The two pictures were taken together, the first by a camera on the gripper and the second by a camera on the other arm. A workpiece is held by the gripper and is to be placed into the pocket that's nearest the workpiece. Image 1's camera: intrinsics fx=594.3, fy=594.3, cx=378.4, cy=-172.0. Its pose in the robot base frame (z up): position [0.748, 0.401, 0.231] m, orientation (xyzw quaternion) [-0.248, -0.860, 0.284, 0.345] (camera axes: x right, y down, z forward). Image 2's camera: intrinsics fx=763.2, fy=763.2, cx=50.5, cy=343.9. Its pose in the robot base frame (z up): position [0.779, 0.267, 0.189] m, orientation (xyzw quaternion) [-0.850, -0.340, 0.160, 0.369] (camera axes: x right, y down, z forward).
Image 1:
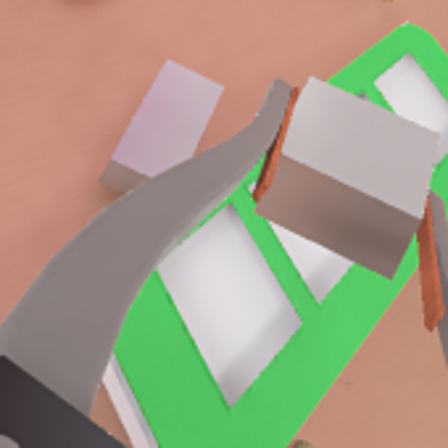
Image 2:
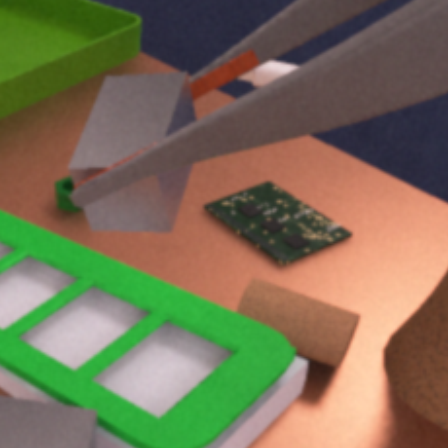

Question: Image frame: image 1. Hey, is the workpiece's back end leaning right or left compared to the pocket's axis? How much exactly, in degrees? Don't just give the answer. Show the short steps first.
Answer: Leading end at (337, 202)
20 mm back along its center line: (358, 148)
If it were straight, that would be at (379, 171)
The difference has a component of 19.3 px left
At about 3.97 px/mm, that's 19.3 / 3.97 = 4.9 mm
Its back end leans asin(4.9 / 20) = 14° that way, so its leading end points right
Answer: left, 14°

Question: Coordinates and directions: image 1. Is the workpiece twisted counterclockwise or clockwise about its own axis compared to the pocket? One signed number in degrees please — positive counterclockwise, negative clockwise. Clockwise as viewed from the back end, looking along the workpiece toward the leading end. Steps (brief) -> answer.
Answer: Across its leading end, its midline runs from (273, 171) to (403, 233)
Matched to the pocket, that would run from (289, 152) to (391, 258)
So it's rolled about 23° counterclockwise
Answer: 23

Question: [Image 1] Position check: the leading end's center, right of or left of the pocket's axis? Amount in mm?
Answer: right, 0.8 mm

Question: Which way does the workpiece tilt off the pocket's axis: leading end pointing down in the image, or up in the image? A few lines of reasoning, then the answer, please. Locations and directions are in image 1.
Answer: Leading end at (337, 202)
20 mm back along its center line: (358, 148)
If it were straight, that would be at (379, 171)
The difference has a component of 21.0 px up in the image
At about 4.69 px/mm, that's 21.0 / 4.69 = 4.5 mm
Its back end leans asin(4.5 / 20) = 13° that way, so its leading end points down in the image
Answer: down

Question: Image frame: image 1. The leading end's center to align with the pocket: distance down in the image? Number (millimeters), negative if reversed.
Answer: 4.9
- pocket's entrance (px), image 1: (232, 294)
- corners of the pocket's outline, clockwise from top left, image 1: (155, 264), (233, 199), (305, 321), (232, 408)
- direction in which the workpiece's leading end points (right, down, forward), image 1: [-0.27, 0.87, 0.41]
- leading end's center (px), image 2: (147, 184)
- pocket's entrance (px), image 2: (163, 362)
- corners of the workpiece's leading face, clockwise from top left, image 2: (125, 141), (200, 139), (172, 232), (91, 230)
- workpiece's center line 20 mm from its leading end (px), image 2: (130, 126)
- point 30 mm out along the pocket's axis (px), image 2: (164, 285)
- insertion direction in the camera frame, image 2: [0.08, 0.77, 0.63]
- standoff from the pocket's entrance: 63.0 mm
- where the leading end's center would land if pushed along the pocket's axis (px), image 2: (147, 361)
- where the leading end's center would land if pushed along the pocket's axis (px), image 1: (238, 273)

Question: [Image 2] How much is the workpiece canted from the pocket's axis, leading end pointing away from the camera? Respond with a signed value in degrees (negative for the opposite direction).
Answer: 16

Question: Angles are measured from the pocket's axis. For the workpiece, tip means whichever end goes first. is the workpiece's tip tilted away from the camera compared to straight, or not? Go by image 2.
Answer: yes
